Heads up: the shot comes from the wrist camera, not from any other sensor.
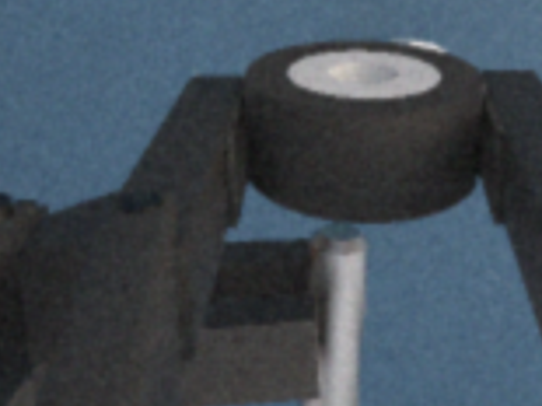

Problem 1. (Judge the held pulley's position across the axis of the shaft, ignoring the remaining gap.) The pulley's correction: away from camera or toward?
Away from the camera.
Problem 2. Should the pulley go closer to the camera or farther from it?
Farther
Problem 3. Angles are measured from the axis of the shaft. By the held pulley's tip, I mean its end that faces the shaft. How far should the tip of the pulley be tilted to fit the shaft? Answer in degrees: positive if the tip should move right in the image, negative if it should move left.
-2°
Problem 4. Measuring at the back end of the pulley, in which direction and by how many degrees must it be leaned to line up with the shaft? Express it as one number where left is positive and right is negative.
-2°
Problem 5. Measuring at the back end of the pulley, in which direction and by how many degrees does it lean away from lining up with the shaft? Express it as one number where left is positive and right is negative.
+2°
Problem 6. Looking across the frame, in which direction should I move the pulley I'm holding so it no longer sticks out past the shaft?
To the left.
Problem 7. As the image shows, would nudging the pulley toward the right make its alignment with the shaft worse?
Yes
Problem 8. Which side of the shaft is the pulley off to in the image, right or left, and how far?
Right, 2.4 mm
